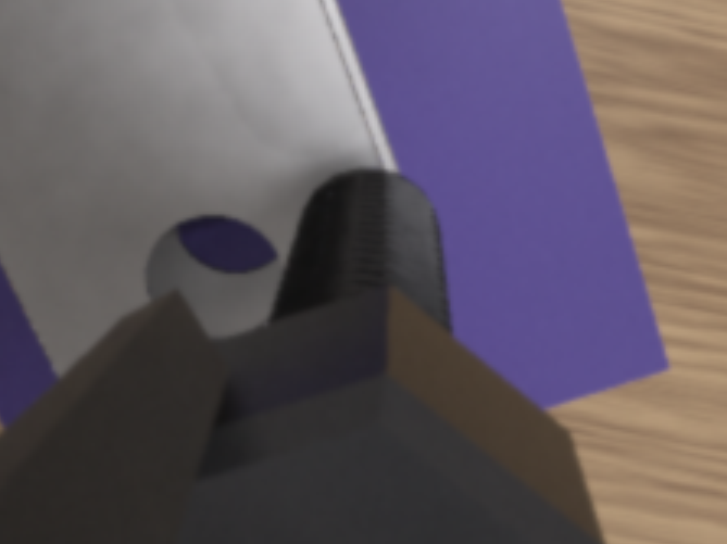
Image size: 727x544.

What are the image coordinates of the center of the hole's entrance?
[215, 279]

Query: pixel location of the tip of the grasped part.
[370, 234]

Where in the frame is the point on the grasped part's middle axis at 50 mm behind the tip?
[355, 397]

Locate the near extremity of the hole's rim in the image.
[223, 215]

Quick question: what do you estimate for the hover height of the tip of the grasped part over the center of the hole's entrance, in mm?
12 mm

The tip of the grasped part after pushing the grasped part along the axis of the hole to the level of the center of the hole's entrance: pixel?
[369, 203]

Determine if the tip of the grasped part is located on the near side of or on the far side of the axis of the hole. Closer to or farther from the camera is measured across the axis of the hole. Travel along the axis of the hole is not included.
near side

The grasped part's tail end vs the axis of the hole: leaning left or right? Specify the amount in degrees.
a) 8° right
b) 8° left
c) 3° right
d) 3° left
d

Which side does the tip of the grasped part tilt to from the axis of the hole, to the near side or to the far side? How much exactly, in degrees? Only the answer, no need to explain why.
far side, 3°

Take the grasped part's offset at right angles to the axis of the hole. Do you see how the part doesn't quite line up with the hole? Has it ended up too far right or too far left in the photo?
It's ended up too far right.

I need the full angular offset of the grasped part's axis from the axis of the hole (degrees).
5°
